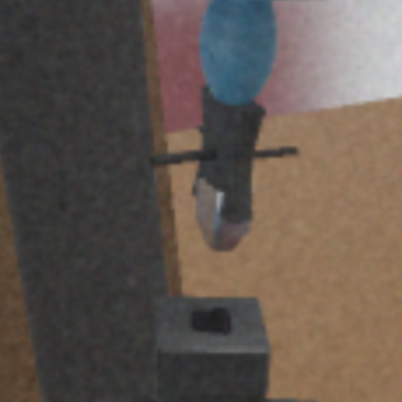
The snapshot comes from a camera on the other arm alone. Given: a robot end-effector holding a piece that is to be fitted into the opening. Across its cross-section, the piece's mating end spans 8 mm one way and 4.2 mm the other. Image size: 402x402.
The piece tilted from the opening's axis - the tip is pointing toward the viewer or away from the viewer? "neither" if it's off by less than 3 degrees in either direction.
Away
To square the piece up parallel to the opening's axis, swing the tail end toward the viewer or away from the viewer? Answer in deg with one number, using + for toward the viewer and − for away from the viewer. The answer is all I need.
-5
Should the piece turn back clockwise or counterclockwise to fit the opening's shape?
clockwise
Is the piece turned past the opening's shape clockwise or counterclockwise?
counterclockwise
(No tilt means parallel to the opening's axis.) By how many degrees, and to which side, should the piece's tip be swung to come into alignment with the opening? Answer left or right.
3 degrees, right
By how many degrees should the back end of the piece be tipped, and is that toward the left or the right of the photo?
3°, toward the left.
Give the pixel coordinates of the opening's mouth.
(210, 320)
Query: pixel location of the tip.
(217, 245)
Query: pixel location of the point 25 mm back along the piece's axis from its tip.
(238, 39)
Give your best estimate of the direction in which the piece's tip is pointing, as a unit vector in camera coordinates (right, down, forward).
[-0.06, 0.85, 0.52]
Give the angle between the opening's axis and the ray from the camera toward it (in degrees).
67 degrees
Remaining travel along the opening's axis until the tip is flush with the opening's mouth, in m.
0.011 m
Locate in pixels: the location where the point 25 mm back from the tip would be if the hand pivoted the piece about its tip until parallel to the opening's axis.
(226, 35)
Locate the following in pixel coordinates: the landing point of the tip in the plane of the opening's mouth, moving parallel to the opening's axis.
(213, 329)
